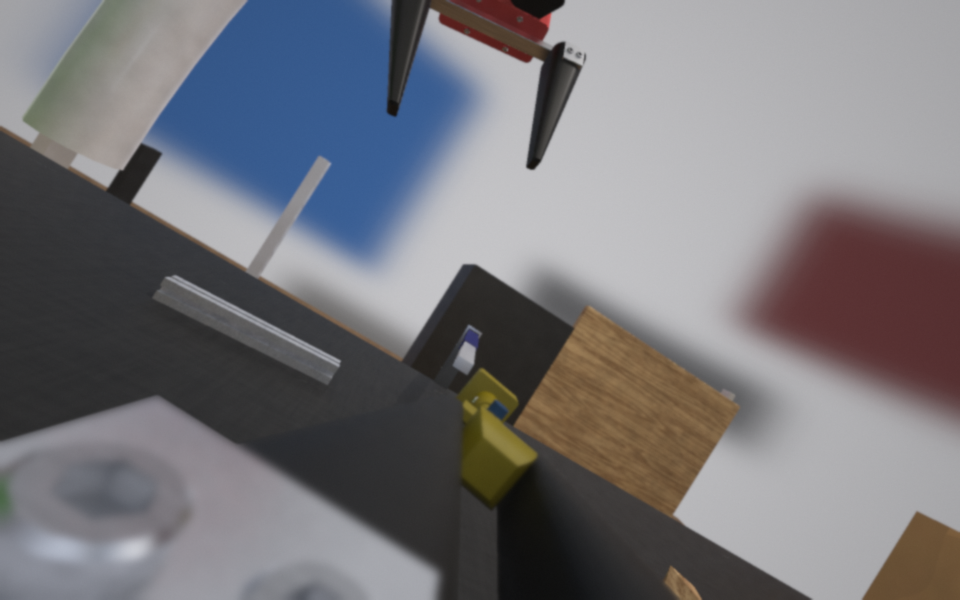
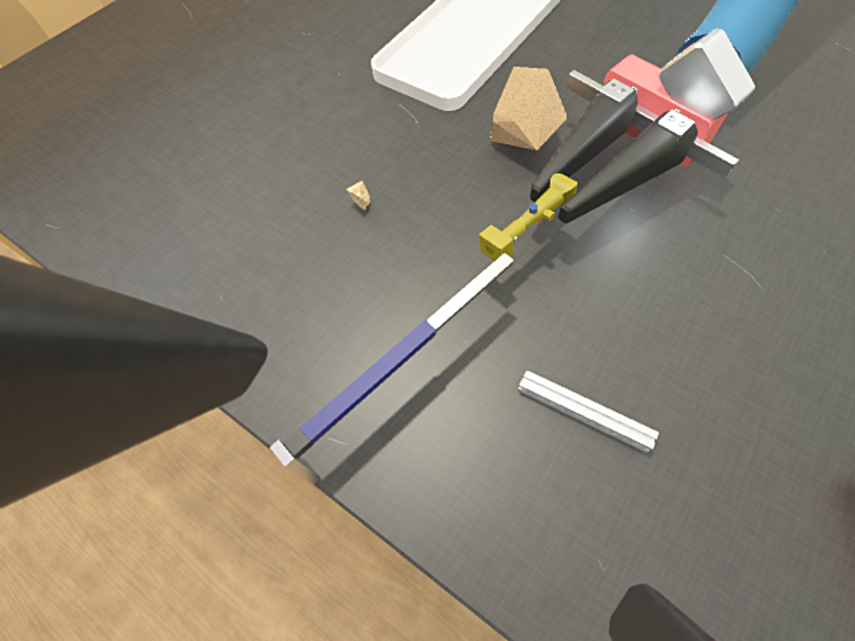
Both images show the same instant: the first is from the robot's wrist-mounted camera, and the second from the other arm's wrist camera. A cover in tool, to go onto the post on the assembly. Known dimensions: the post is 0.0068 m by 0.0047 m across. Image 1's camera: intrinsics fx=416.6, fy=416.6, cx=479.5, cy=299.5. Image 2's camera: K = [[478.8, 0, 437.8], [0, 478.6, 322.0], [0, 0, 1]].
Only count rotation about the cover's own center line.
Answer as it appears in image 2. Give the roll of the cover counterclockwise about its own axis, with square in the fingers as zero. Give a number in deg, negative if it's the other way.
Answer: 8
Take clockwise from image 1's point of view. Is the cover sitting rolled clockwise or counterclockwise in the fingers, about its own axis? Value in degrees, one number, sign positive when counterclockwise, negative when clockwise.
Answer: -8
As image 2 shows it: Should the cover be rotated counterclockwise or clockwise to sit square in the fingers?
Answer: Clockwise
